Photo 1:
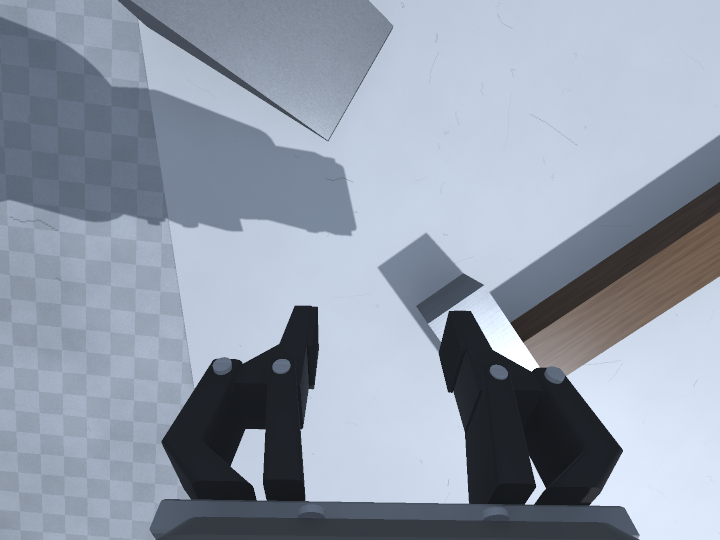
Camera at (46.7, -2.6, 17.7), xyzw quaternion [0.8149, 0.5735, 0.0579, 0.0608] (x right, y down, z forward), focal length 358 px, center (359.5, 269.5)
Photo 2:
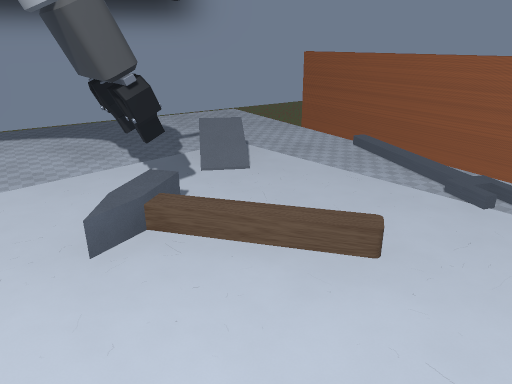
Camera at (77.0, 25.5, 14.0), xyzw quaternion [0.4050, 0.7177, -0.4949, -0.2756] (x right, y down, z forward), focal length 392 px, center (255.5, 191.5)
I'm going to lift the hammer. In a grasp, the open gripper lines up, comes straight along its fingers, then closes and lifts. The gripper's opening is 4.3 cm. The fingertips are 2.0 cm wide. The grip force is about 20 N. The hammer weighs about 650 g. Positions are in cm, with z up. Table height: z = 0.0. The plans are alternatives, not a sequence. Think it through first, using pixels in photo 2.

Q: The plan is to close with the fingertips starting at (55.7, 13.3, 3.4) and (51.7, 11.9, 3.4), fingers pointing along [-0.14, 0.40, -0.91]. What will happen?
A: Open fingertips: (266, 207) and (276, 186)
Their height above the table: 3.4 cm
Way in: clear.
Between the pads: nothing. They close 0.9 cm short of it.
Answer: The fingers miss it, and close on air.

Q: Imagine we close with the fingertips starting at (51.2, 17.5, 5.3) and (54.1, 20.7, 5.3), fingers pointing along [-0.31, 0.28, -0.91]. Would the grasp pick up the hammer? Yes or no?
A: Open fingertips: (350, 172) and (385, 193)
Their height above the table: 5.3 cm
Way in: clear.
Between the pads: nothing. They close 3.0 cm short of it.
Answer: No
